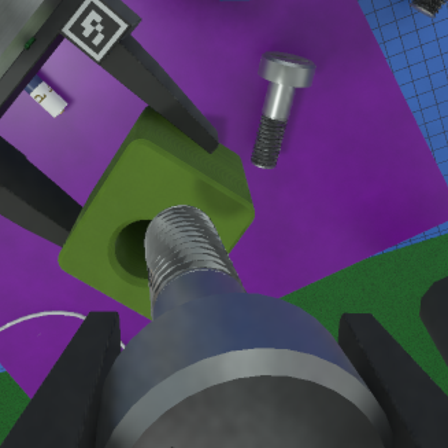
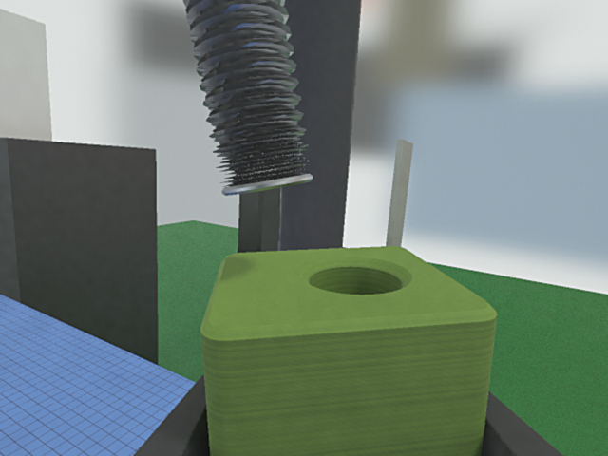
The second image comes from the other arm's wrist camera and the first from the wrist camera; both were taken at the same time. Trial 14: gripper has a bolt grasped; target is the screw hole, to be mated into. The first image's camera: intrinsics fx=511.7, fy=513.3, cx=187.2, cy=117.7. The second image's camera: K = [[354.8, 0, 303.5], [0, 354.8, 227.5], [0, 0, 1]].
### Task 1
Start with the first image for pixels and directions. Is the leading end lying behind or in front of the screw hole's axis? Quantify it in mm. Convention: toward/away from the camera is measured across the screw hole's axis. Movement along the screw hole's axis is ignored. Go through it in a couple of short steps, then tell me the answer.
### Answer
The first image: leading end at x=180, y=238, screw hole at x=146, y=252
The second image: leading end at x=268, y=188, screw hole at x=355, y=272
Let g be the gap along the axis, d the offset away from the first image's camera, and s the offset to the right in the first image
s ≈ 9.2 mm
In the first image it looks -5.3 mm out along the axis: 0.49 g + 0.87 d - 0.05 s = -5.3
In the second image it looks 17.1 mm out along the axis: 0.94 g + 0.22 d + 0.25 s = 17.1
Solving: g = 19.6 mm, d = -16.6 mm
=> In front, 16.6 mm
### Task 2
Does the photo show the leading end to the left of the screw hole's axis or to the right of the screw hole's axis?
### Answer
Right
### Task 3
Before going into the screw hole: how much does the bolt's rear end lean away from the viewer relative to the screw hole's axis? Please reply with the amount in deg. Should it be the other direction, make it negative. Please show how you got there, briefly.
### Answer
Leading end at x=180, y=238
50 mm back along its center line: x=211, y=350
If it were straight, that would be at x=172, y=372
The difference has a component of 23.9 px toward the viewer
At about 4.88 px/mm, that's 23.9 / 4.88 = 4.9 mm
Its rear end leans asin(4.9 / 50) = 6° that way, so its leading end points away from the viewer
=> -6
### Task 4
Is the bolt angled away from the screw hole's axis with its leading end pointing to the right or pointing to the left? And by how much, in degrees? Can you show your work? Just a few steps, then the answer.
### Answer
Leading end at x=180, y=238
50 mm back along its center line: x=211, y=350
If it were straight, that would be at x=172, y=372
The difference has a component of 35.4 px to the right
At about 5.68 px/mm, that's 35.4 / 5.68 = 6.2 mm
Its rear end leans asin(6.2 / 50) = 7° that way, so its leading end points to the left
=> Left, 7°
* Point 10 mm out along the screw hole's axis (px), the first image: x=143, y=269
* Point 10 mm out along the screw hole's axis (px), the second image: x=355, y=229
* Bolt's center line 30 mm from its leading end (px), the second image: x=241, y=37
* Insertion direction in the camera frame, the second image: [0.01, 0.98, 0.21]
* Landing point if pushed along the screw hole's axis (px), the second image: x=271, y=275
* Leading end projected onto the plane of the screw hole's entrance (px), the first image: x=182, y=208
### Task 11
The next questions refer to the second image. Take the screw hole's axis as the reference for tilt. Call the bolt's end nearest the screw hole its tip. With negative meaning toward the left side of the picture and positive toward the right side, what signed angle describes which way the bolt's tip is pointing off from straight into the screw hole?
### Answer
+9°
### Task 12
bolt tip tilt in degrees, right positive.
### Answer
9
